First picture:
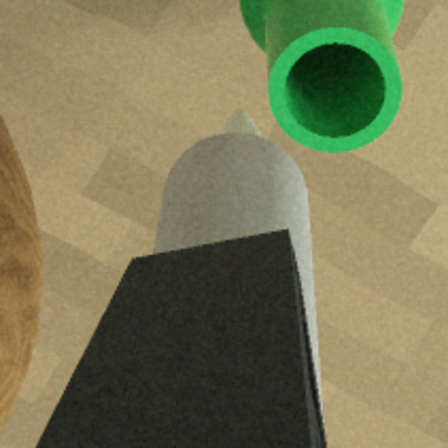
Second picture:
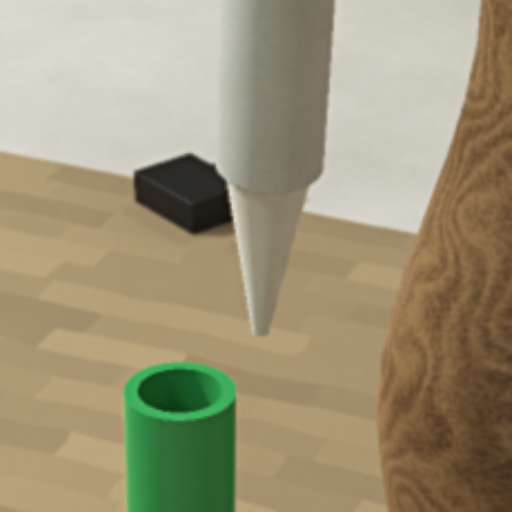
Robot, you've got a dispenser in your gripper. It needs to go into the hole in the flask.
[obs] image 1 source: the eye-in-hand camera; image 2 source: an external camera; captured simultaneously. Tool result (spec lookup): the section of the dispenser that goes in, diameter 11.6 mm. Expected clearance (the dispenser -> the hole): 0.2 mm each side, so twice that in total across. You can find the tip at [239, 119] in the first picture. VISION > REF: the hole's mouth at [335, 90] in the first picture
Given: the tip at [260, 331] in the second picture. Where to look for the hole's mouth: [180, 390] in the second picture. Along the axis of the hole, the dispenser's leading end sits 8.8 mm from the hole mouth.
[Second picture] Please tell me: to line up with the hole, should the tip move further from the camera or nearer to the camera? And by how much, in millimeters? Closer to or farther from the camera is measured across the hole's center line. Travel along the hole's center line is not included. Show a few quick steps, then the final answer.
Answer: The second picture: tip at [260, 331], hole at [180, 390]
The first picture: tip at [239, 119], hole at [335, 90]
Let g be the gap along the axis, d the offset away from the second picture's camera, and s the offset to the right in the second picture
s ≈ 11.3 mm
In the second picture it looks 8.1 mm out along the axis: 0.85 g + 0.52 d - 0.01 s = 8.1
In the first picture it looks 1.7 mm out along the axis: 0.38 g + 0.89 d - 0.25 s = 1.7
Solving: g = 8.9 mm, d = 1.3 mm
=> Nearer, 1.3 mm
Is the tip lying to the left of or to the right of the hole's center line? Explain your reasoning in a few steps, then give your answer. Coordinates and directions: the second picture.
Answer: Tip at [260, 331], hole at [180, 390]
Gap along the axis ≈ 8.8 mm
Pushed straight in, it lands at [260, 385]
Its miss has a component of 79.9 px to the right
Scale that way ≈ 7.06 px/mm
Offset = 79.9 / 7.06 = 11.3 mm
=> Right
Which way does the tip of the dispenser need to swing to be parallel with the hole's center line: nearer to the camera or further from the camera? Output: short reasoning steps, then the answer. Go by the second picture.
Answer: If it were straight, the dispenser would be seen about 60° from end-on
It's seen about 55° from end-on
Its back end leans 60 - 55 = 5° nearer to the camera, so its tip points further from the camera
=> Nearer
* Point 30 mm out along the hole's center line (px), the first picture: [350, 201]
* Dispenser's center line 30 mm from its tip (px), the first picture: [234, 212]
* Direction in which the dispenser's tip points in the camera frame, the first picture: [-0.01, -0.16, 0.99]
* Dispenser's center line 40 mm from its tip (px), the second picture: [274, 78]
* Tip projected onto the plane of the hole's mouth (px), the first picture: [239, 90]
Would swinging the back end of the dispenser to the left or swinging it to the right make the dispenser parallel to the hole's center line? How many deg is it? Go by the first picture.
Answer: 0°
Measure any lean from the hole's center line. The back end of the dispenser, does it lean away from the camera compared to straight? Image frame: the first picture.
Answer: No
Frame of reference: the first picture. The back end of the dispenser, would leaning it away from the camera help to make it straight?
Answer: Yes
